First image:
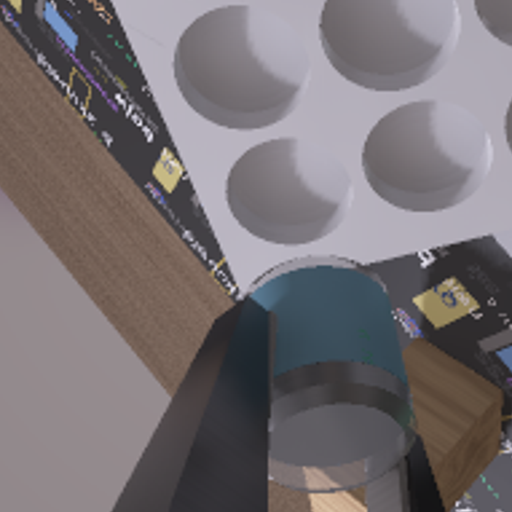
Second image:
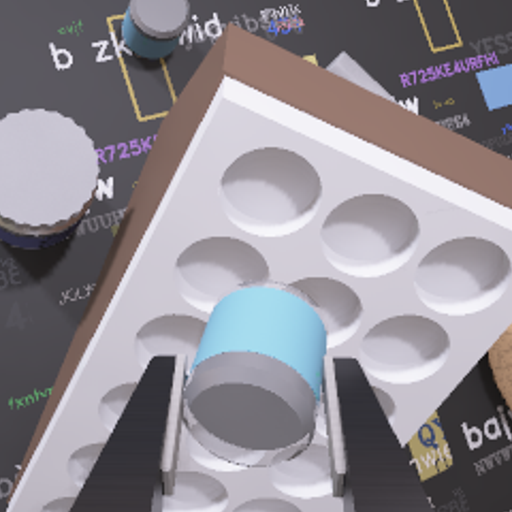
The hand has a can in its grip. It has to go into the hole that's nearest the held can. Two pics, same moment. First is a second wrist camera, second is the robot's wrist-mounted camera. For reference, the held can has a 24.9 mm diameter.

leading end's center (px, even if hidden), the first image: (313, 301)
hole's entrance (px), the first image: (289, 193)
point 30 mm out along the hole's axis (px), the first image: (282, 282)
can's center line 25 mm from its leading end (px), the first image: (330, 427)
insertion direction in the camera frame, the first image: [0.01, -0.50, 0.87]
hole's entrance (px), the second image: (270, 193)
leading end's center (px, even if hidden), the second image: (270, 322)
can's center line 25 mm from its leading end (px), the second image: (248, 410)
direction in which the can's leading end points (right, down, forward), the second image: [0.17, -0.49, 0.85]
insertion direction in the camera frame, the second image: [0.01, -0.50, 0.87]
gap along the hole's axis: 41.4 mm
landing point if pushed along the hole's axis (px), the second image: (268, 218)
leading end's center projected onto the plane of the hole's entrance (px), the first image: (316, 173)
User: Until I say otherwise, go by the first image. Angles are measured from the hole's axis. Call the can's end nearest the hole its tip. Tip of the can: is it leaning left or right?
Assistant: Left.
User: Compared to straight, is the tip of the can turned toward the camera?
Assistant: Yes
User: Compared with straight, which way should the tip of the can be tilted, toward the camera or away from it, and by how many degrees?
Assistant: Away from the camera, 7°
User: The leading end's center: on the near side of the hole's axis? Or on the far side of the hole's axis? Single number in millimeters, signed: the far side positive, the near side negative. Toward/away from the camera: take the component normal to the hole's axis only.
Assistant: -5.2
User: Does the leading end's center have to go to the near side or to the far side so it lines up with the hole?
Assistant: far side
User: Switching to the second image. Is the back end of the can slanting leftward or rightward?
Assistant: It slants leftward.
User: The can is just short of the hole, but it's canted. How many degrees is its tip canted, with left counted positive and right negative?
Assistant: -10°
